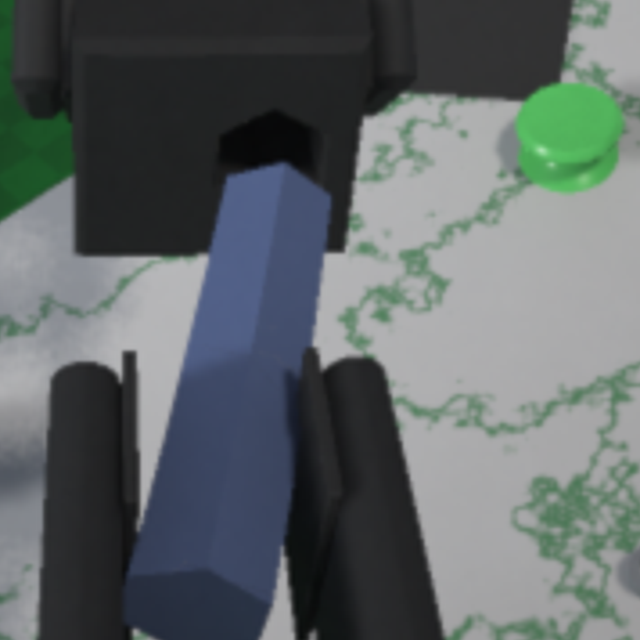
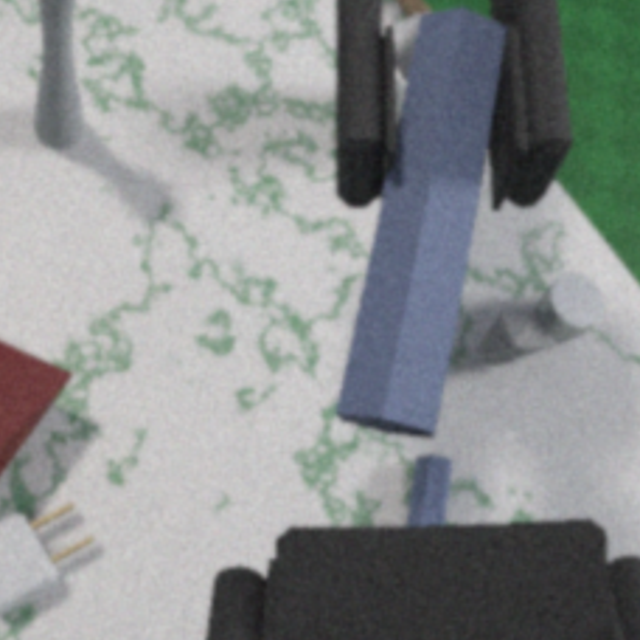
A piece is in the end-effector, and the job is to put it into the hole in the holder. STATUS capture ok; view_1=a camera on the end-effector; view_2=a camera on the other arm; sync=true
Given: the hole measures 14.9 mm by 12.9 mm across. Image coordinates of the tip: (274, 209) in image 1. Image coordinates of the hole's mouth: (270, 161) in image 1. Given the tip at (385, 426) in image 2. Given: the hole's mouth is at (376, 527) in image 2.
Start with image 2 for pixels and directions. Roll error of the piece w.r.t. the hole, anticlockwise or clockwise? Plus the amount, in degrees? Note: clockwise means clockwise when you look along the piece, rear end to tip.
clockwise, 5.7 deg
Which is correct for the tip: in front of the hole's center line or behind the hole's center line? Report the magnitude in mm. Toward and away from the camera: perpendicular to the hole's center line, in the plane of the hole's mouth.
in front, 2.2 mm
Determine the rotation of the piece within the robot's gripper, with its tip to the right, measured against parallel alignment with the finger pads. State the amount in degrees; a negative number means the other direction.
-12.4
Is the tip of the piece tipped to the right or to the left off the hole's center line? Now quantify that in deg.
left, 12.3 deg
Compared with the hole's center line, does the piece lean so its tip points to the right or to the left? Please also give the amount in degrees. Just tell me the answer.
left, 12.3 deg
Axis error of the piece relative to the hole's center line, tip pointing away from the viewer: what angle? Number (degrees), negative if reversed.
-1.4
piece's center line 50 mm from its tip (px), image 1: (204, 563)
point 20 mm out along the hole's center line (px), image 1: (289, 267)
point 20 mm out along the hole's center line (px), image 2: (375, 368)
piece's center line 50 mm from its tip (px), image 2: (457, 66)
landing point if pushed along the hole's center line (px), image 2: (386, 526)
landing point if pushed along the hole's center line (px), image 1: (263, 147)
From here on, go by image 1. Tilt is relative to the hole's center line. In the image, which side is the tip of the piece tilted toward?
Right
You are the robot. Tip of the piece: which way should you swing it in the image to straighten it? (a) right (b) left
b
